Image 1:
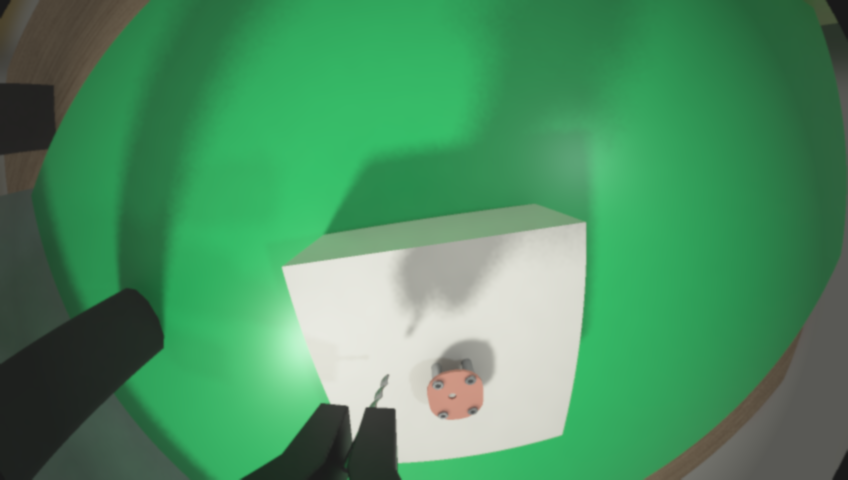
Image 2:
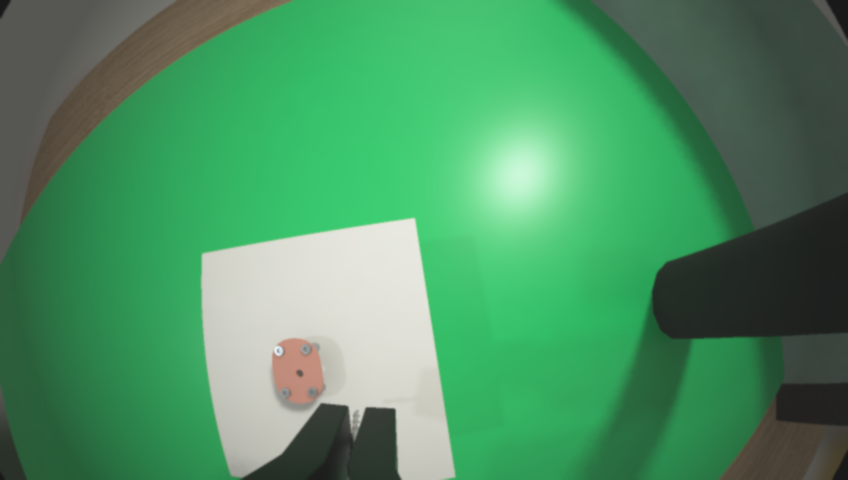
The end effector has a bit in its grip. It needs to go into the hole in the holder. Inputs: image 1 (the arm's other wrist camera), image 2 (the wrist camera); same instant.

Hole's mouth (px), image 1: [452, 396]
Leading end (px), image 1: [387, 376]
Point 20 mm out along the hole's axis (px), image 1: [456, 429]
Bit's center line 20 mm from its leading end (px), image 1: [372, 409]
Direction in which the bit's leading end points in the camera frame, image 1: [0.18, -0.25, 0.95]
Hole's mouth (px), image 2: [299, 373]
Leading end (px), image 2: [356, 412]
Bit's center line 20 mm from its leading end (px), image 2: [356, 428]
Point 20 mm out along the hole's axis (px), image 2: [280, 380]
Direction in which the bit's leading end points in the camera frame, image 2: [-0.18, 0.25, 0.95]
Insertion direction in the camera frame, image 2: [0.00, 0.26, 0.97]
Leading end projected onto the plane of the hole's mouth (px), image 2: [358, 410]
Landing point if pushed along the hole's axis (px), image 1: [388, 371]

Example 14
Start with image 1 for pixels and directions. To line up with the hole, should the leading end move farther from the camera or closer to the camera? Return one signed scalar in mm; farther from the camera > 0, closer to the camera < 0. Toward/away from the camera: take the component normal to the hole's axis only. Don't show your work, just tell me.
15

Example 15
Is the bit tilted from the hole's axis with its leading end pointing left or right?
Right

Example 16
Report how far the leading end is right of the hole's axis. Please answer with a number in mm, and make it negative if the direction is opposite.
-28

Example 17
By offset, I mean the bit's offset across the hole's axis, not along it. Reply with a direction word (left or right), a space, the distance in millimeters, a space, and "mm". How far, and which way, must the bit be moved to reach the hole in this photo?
right 28 mm

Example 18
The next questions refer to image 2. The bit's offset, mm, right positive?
28 mm

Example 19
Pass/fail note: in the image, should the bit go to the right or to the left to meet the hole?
To the left
